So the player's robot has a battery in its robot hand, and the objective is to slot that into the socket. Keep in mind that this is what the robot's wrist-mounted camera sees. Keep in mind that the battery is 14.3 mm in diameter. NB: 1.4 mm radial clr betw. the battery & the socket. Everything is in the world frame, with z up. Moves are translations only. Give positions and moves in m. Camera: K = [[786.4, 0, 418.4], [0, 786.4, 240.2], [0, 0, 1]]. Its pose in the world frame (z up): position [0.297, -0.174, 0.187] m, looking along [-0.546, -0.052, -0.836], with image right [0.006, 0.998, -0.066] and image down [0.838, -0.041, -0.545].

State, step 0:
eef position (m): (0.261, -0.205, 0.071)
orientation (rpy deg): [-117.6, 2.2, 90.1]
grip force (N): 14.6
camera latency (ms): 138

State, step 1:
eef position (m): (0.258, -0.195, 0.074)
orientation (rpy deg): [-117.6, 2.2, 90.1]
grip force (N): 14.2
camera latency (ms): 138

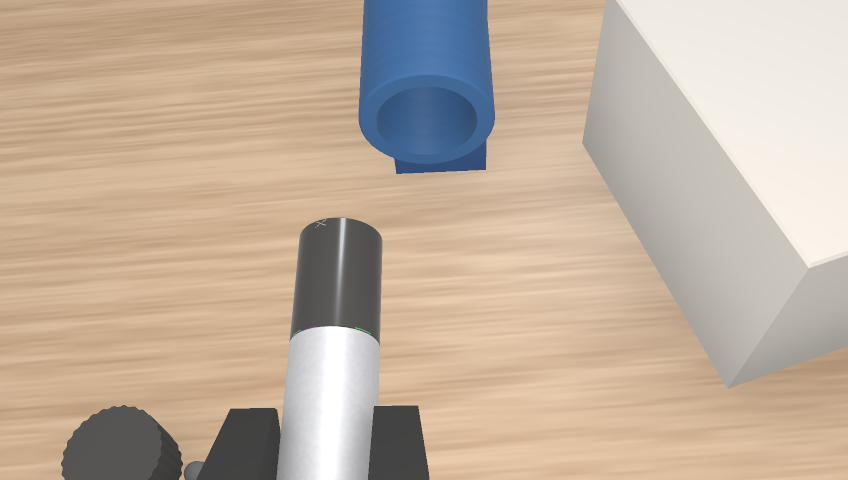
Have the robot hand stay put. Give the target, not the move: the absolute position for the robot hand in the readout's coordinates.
(0.258, -0.195, 0.074)
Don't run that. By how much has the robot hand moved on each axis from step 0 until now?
(-0.003, 0.010, 0.003)
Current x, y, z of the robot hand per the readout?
(0.258, -0.195, 0.074)
